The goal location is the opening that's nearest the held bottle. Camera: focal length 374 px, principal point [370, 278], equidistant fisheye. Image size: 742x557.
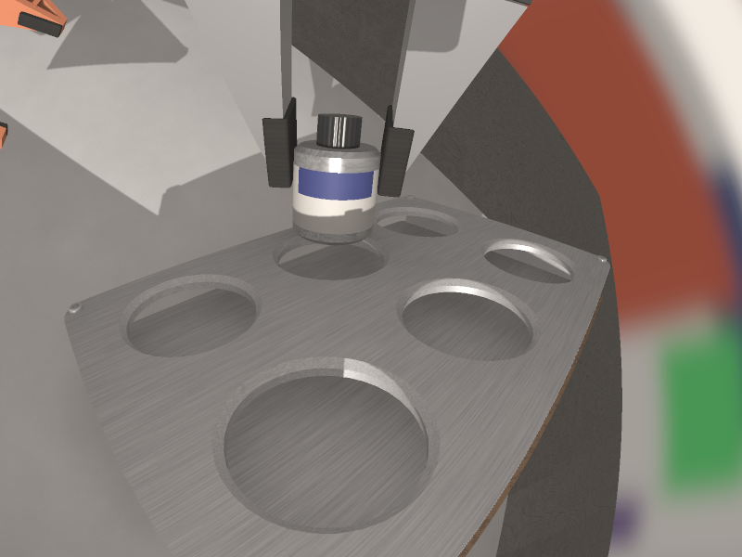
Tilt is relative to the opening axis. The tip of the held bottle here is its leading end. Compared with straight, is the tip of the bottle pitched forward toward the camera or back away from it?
The tip is pitched back away from the camera.

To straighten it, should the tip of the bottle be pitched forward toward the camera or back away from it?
The tip should be pitched forward toward the camera.

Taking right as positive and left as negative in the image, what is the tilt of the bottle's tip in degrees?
-2°

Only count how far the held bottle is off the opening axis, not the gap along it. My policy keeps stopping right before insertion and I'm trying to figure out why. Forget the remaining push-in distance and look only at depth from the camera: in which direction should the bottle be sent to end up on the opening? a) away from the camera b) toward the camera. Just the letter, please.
b

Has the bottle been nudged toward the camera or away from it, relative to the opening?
Away from it

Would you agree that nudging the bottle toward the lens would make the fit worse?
No
